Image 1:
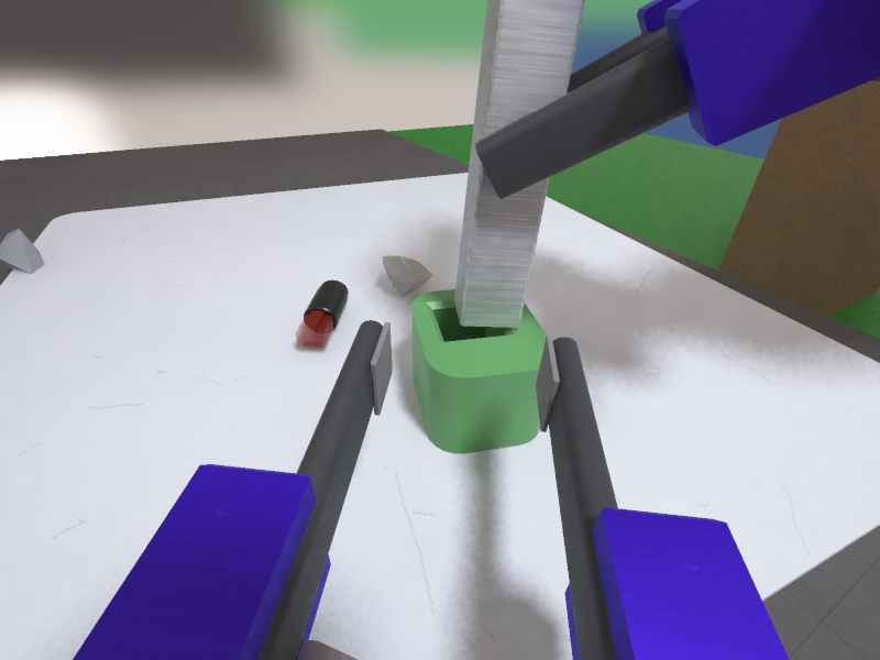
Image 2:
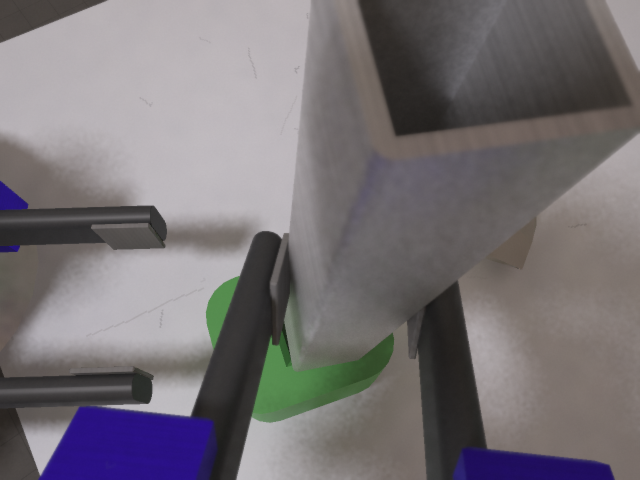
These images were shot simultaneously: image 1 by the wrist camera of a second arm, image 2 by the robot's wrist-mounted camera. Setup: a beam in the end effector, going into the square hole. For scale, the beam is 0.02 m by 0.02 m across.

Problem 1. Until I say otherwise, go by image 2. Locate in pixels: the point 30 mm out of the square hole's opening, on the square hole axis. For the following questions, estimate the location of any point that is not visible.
(314, 280)

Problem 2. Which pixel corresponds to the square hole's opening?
(313, 313)

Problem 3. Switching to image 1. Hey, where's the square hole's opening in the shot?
(468, 317)

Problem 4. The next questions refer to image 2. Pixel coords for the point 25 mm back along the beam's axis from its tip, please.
(330, 312)

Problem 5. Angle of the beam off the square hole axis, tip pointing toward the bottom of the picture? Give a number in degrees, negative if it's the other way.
-3

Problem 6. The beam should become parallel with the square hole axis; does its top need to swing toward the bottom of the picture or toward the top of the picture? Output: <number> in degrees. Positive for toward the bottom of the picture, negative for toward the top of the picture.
-3

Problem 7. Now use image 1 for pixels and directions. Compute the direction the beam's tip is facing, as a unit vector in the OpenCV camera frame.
[-0.08, 0.86, 0.51]

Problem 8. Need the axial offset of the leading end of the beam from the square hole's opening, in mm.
1.4

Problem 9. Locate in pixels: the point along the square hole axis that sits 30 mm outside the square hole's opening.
(473, 234)

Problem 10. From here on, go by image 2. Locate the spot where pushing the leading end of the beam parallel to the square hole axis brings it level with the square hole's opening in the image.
(321, 332)

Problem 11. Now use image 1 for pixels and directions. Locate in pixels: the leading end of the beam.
(485, 312)

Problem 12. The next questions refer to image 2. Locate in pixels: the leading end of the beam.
(321, 331)

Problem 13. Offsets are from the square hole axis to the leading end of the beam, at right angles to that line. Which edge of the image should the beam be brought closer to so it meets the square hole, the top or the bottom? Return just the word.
top

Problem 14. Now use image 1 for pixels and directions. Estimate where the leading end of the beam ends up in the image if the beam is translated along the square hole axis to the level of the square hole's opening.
(485, 315)

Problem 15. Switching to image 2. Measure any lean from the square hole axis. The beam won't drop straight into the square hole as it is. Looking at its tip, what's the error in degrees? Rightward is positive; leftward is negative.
-4°

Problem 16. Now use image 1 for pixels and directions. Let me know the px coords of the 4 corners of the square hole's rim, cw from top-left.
(432, 304), (488, 299), (506, 331), (444, 338)

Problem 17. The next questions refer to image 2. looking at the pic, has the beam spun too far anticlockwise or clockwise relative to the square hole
clockwise

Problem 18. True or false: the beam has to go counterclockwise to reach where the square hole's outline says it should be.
True.

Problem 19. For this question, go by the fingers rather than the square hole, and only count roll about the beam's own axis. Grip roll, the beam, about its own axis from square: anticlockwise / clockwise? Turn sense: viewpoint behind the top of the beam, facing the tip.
Anticlockwise

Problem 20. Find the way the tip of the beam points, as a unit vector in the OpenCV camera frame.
[-0.09, 0.34, 0.94]

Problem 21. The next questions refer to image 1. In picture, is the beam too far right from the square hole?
Yes

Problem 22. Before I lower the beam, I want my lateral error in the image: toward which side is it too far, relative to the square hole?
The right.
